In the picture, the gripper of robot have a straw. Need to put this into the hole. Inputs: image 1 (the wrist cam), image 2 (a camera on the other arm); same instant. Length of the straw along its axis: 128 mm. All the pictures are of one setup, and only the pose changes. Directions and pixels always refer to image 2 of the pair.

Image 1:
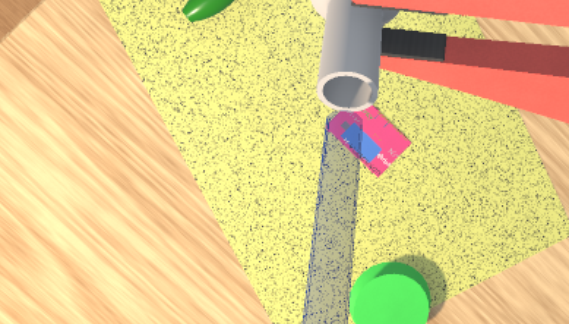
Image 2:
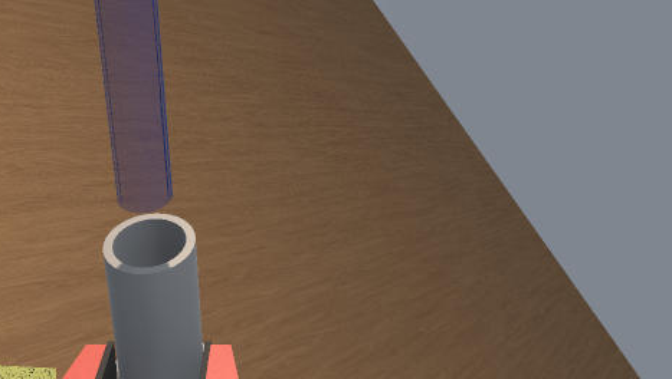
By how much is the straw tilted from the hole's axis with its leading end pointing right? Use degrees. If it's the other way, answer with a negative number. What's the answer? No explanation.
0

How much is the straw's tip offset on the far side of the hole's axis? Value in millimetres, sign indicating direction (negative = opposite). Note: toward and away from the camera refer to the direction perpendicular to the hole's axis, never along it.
0.0

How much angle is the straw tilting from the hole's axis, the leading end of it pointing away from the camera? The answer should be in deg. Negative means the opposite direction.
0

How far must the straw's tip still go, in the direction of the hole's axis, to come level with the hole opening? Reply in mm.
9.9 mm

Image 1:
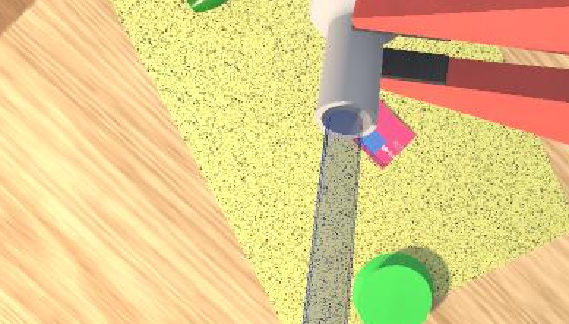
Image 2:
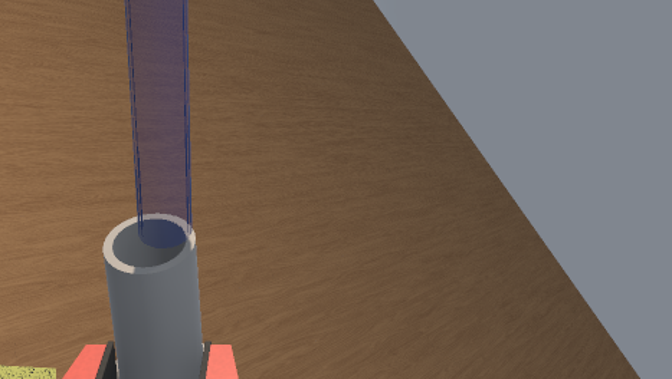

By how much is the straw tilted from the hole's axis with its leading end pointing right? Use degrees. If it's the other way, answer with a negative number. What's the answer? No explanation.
-2

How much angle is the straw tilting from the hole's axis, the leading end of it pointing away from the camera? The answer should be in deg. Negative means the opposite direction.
+1

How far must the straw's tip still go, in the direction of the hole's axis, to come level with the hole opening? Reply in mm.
2.5 mm

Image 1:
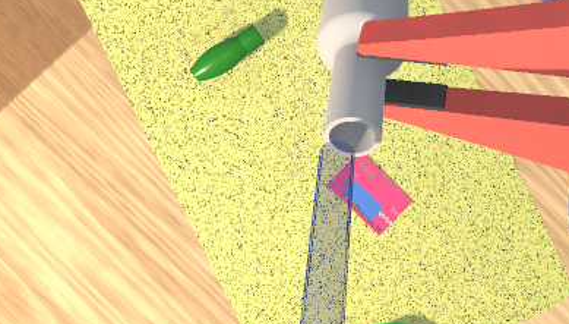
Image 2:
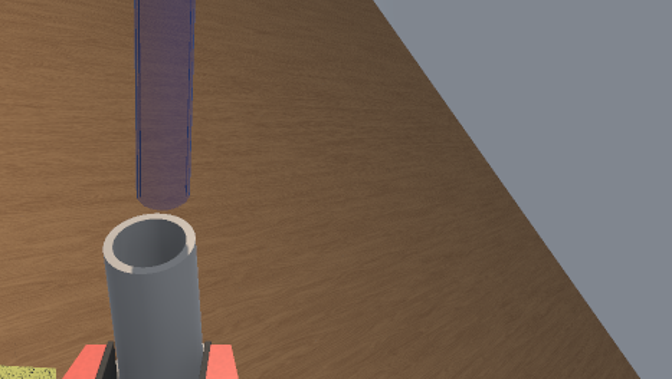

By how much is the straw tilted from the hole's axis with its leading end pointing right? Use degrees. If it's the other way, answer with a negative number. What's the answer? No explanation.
-4

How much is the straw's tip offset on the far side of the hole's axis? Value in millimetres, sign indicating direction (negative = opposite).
+2.8

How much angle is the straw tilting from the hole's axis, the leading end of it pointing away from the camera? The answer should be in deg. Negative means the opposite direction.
+3

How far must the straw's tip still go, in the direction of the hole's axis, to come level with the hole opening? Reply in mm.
8.1 mm

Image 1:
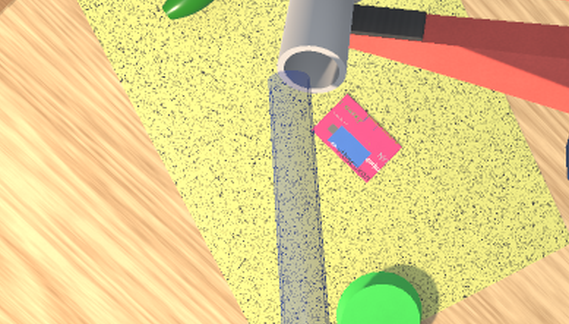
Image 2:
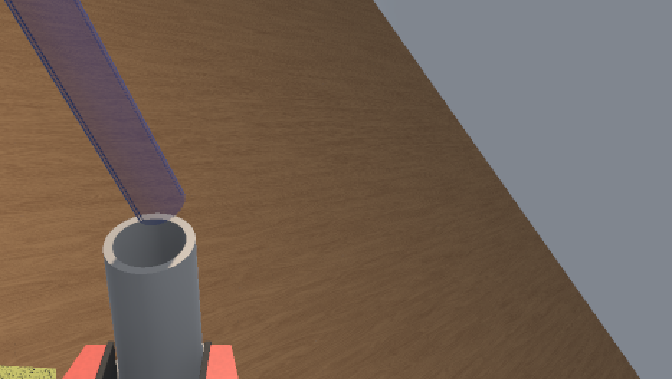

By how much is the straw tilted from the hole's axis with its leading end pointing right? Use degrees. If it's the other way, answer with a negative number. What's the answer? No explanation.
+19

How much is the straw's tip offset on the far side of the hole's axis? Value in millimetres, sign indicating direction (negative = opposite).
+4.1

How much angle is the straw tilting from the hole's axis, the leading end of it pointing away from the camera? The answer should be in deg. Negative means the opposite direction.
+5

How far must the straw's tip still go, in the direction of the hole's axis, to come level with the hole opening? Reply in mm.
4.6 mm
